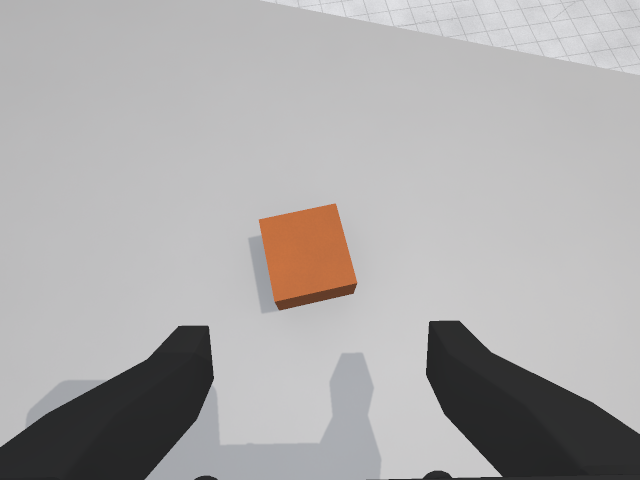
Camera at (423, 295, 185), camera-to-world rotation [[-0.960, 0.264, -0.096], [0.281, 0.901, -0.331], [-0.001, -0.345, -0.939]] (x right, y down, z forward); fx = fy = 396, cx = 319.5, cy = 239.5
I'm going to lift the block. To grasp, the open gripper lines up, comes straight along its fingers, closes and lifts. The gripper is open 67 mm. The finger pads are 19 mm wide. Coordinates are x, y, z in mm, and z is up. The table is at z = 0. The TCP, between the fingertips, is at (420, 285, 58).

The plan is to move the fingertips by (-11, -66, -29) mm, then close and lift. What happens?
The fingers miss it, and close on air.
